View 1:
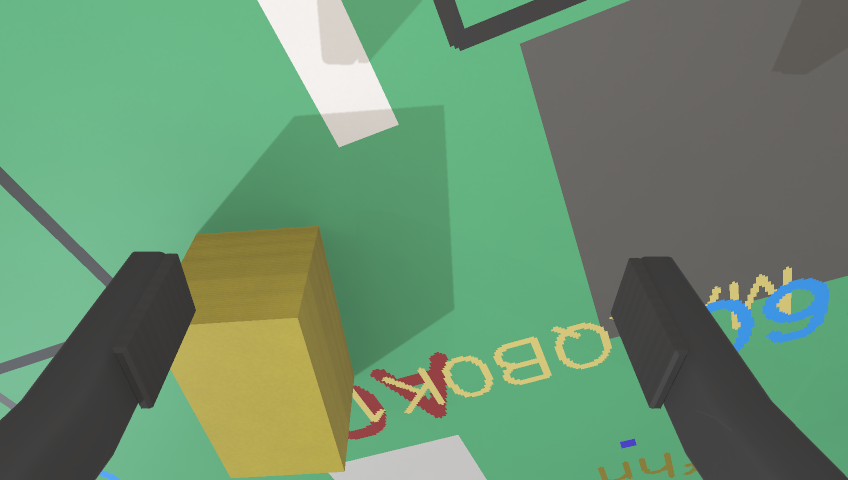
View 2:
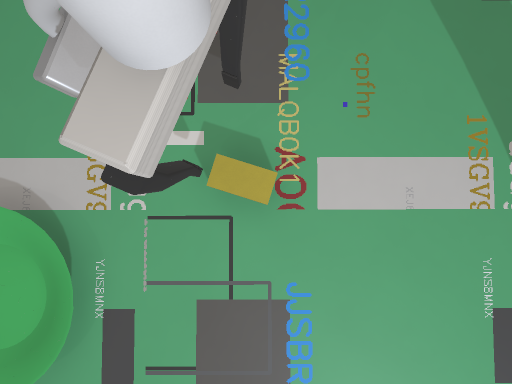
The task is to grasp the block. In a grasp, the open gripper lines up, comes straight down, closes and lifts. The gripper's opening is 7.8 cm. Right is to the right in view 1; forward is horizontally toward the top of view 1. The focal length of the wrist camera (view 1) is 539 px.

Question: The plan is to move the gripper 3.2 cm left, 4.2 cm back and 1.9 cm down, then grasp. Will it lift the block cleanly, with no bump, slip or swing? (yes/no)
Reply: yes
